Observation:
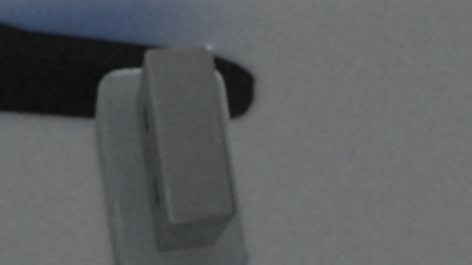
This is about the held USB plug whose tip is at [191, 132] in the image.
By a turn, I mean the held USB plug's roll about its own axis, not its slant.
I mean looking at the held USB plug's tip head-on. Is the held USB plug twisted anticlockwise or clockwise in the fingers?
anticlockwise

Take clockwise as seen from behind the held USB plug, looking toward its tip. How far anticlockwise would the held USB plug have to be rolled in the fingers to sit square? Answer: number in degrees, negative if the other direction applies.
10.0

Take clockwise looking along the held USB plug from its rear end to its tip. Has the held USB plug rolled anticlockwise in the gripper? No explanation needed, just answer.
no

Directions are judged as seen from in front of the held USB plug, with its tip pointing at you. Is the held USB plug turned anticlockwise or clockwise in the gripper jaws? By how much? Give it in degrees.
10.0° anticlockwise
